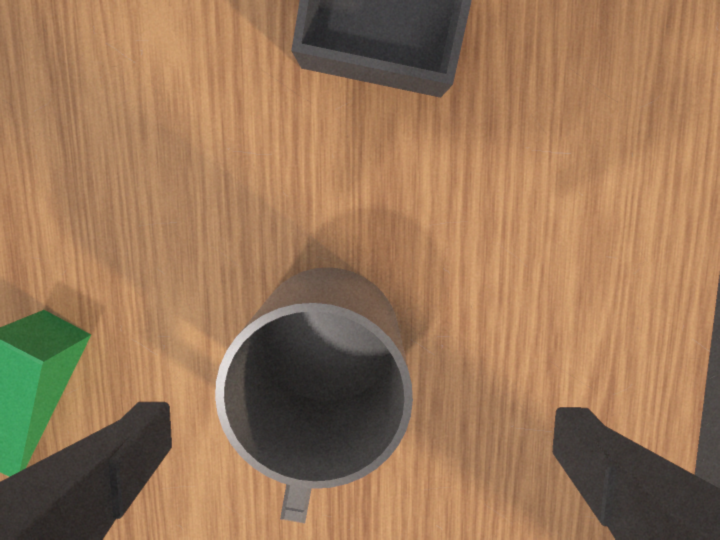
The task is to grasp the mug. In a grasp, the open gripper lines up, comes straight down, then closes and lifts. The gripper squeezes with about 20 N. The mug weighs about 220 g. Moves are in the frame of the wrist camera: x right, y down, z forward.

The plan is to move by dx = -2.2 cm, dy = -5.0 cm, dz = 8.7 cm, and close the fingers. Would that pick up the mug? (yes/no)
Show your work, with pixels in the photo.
Open fingertips: (194, 252) and (427, 255)
Their height above the table: 6.2 cm
Way in: clear.
Between the pads: nothing. They close 1.1 cm to the side of it.
Answer: no

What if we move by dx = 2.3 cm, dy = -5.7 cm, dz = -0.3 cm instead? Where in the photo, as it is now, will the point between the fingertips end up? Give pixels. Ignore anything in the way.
(449, 217)

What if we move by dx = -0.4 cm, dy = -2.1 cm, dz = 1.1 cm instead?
(349, 343)

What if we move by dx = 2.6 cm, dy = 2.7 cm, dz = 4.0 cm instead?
(437, 468)

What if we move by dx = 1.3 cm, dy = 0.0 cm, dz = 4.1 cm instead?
(397, 391)
